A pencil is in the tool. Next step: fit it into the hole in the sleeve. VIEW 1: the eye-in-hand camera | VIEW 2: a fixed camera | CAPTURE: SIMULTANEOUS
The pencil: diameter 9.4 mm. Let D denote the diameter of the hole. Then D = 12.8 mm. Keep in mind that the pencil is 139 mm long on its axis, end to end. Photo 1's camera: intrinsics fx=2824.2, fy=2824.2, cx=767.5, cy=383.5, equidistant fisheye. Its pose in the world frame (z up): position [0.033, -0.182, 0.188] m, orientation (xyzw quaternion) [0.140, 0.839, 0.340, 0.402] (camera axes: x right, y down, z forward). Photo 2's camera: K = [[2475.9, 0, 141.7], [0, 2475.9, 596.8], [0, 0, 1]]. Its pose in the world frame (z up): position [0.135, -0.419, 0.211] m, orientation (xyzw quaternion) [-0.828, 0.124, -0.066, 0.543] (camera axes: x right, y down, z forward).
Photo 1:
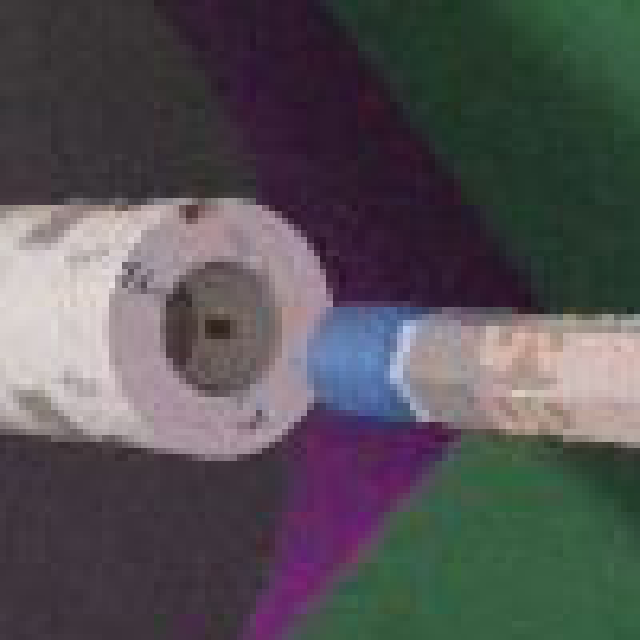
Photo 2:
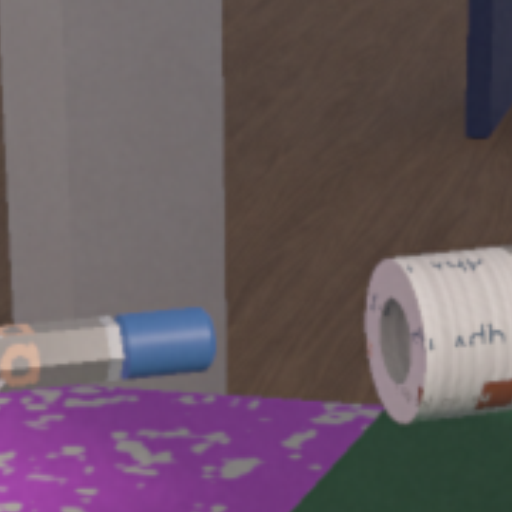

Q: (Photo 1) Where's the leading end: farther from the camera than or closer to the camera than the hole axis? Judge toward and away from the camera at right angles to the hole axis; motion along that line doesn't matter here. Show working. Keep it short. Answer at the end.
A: Photo 1: leading end at [347, 358], hole at [222, 328]
Photo 2: leading end at [208, 338], hole at [395, 341]
Let g be the gap along the axis, d the offset away from photo 1's camera, and s the offset downward in photo 1
s ≈ 2.0 mm
In photo 1 it looks 10.6 mm out along the axis: 0.48 g + 0.88 d - 0.01 s = 10.6
In photo 2 it looks 26.5 mm out along the axis: 0.94 g + 0.32 d + 0.15 s = 26.5
Solving: g = 29.2 mm, d = -3.8 mm
Answer: Closer
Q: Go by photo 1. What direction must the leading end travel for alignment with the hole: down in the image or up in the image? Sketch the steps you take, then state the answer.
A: Leading end at [347, 358], hole at [222, 328]
Gap along the axis ≈ 29.2 mm
Pushed straight in, it lands at [185, 348]
Its miss has a component of 21.9 px down in the image
Scale that way ≈ 10.79 px/mm
Offset = 21.9 / 10.79 = 2.0 mm
Answer: Up
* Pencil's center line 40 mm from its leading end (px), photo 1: [631, 380]
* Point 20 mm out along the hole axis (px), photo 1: [331, 333]
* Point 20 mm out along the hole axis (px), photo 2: [266, 356]
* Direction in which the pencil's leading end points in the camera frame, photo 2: [0.96, -0.12, 0.25]
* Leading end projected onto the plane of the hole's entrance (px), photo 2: [398, 316]
